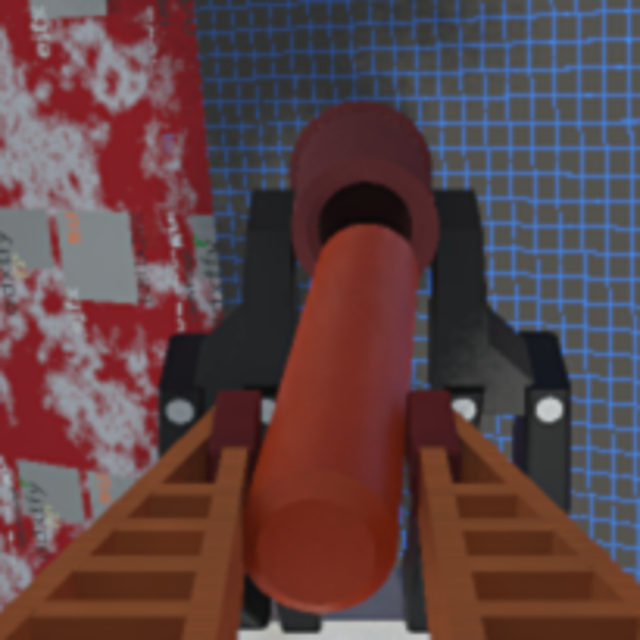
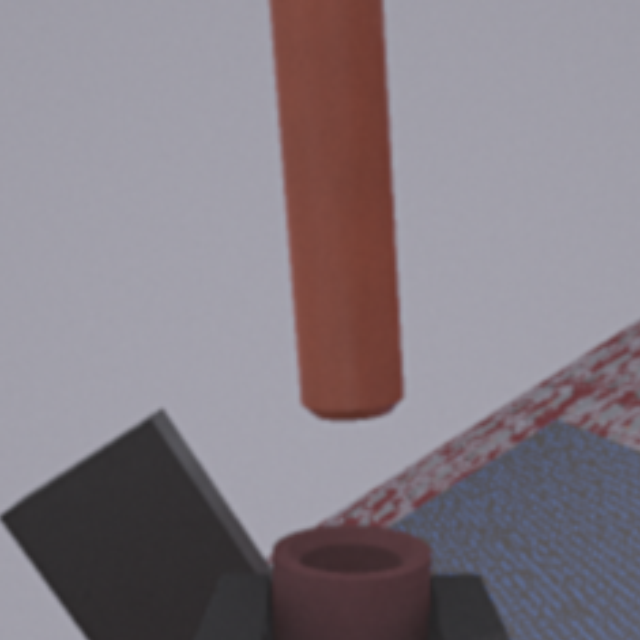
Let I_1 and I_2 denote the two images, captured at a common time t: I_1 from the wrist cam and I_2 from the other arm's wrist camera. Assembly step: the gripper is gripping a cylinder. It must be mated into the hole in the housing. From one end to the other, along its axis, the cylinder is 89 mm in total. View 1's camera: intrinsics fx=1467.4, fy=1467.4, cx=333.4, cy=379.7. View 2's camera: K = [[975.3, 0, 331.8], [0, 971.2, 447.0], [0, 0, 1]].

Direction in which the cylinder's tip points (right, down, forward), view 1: [0.08, -0.36, 0.93]
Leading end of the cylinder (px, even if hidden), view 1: [368, 269]
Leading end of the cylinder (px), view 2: [353, 413]
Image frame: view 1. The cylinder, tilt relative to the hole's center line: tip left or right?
Right
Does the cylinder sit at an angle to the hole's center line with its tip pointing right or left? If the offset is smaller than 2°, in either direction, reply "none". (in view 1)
Right
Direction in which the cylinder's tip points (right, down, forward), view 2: [0.07, 0.97, 0.24]
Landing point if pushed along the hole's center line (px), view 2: [351, 550]
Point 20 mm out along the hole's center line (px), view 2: [353, 419]
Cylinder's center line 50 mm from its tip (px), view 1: [344, 395]
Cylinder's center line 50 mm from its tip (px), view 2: [328, 43]
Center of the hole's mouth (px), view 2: [351, 549]
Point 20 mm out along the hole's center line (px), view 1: [368, 267]
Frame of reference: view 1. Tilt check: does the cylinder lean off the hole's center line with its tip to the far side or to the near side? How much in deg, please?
0°
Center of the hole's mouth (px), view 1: [365, 230]
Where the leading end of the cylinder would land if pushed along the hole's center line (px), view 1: [365, 231]
